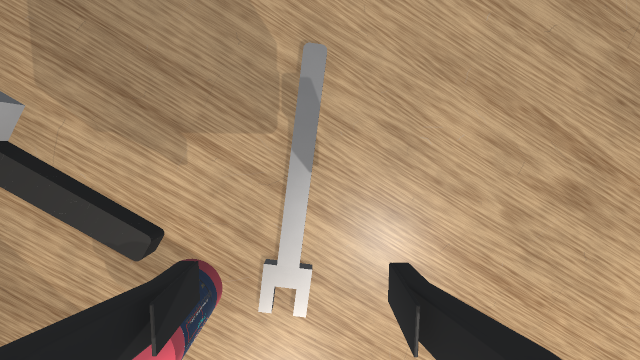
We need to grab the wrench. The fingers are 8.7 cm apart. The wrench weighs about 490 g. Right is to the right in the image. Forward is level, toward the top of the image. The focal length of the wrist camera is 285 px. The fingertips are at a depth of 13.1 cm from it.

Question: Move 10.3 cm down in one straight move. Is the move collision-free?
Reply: Yes

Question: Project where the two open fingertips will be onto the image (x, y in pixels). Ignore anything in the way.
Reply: (251, 222) and (357, 223)

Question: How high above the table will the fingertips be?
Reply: 2.7 cm
